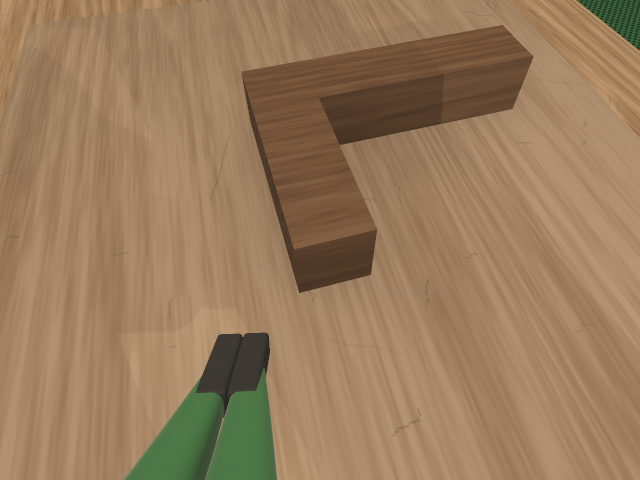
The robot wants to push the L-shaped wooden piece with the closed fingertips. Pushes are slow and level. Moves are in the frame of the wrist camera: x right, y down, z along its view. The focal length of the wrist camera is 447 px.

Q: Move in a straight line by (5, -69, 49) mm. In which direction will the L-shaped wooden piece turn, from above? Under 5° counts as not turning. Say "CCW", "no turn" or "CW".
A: no turn
